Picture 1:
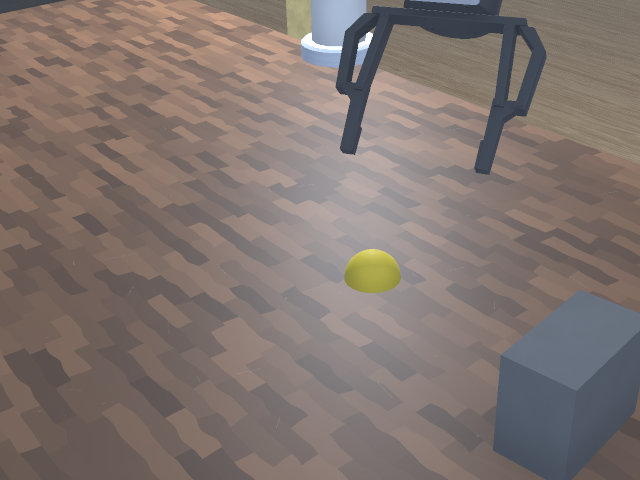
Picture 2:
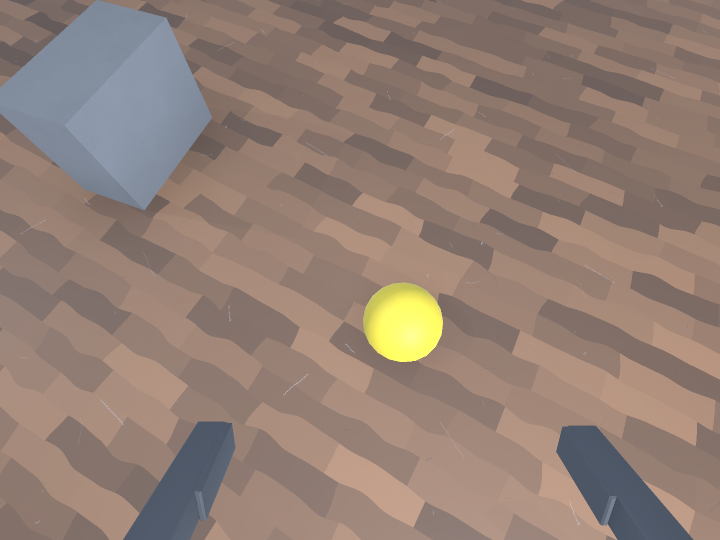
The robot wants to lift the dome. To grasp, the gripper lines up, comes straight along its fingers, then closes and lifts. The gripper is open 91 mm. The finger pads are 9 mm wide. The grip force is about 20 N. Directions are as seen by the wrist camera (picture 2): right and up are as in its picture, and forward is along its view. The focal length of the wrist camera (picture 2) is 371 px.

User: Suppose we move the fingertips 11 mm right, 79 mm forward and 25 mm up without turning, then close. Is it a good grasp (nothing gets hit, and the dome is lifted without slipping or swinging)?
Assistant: Yes.
